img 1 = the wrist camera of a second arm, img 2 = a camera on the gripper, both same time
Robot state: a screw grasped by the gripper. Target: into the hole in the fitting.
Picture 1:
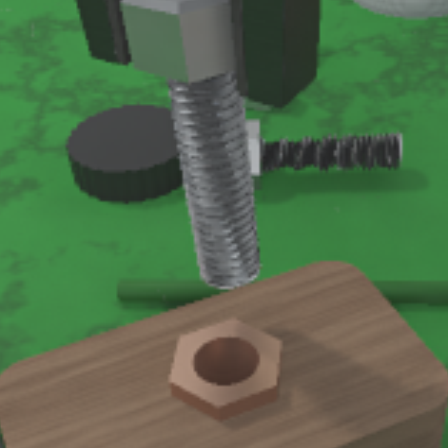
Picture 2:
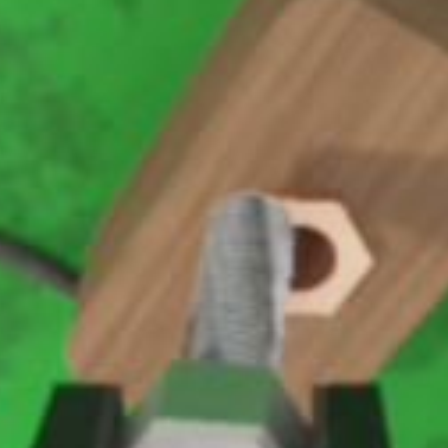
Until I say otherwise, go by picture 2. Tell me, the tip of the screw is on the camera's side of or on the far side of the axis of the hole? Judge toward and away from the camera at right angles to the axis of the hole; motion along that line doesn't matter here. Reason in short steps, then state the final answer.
Picture 2: tip at (251, 226), hole at (297, 258)
Picture 1: tip at (230, 270), hole at (226, 360)
Let g be the gap along the axis, d the offset away from picture 2's camera, and s the offset to the right in picture 2
s ≈ -6.8 mm
In picture 2 it looks -4.3 mm out along the axis: 0.54 g + 0.84 d + 0.03 s = -4.3
In picture 1 it looks 16.9 mm out along the axis: 0.69 g - 0.54 d - 0.48 s = 16.9
Solving: g = 10.6 mm, d = -11.7 mm
So: Camera's side
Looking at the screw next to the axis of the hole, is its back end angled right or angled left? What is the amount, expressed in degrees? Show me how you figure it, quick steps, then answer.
Tip at (251, 226)
30 mm back along its center line: (230, 356)
If it were straight, that would be at (241, 357)
The difference has a component of 11.0 px left
At about 8.38 px/mm, that's 11.0 / 8.38 = 1.3 mm
Its back end leans asin(1.3 / 30) = 2° that way, so its tip points right
So: 2 degrees left
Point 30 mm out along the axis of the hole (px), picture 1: (212, 233)
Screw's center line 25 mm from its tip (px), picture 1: (214, 156)
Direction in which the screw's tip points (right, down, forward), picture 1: [0.09, 0.73, 0.68]
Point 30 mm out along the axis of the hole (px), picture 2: (295, 381)
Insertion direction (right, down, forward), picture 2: [0.02, -0.60, 0.80]
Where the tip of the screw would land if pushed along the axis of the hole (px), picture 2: (254, 189)
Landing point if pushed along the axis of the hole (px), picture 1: (234, 310)
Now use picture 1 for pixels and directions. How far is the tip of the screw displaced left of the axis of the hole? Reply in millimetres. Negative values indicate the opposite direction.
-2.5
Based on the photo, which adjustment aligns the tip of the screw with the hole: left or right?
Left
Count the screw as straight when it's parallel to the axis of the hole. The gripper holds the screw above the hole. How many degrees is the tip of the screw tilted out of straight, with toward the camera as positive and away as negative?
+2°
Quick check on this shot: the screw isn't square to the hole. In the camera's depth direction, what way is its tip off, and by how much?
Toward the camera, 2°
